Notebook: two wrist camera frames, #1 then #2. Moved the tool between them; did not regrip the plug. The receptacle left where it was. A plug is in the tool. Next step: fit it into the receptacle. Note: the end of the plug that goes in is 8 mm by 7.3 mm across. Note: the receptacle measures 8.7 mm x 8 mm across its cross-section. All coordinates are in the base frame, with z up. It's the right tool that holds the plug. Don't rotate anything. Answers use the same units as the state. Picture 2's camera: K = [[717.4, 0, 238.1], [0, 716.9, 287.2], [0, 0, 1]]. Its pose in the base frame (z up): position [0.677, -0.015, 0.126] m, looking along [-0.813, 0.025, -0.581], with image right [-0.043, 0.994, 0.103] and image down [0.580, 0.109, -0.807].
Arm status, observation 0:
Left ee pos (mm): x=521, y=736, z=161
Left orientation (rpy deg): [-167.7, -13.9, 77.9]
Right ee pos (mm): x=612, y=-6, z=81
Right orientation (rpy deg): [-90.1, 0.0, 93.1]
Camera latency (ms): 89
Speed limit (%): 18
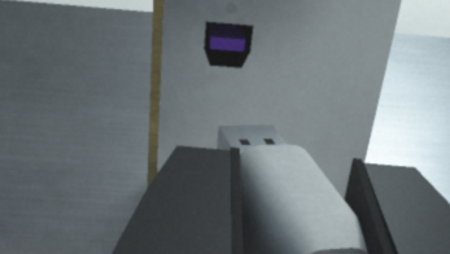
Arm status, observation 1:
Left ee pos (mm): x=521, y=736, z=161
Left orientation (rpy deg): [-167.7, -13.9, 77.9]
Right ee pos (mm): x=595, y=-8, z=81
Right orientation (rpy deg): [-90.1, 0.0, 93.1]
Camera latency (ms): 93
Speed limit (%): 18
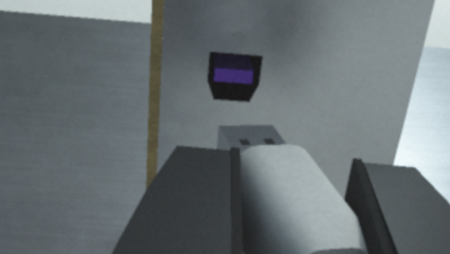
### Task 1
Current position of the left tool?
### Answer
x=521, y=736, z=161

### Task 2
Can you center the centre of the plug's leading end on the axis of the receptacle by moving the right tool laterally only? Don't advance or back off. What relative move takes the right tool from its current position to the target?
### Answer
x=0, y=0, z=3

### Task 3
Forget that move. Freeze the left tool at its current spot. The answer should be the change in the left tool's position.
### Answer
x=0, y=0, z=0
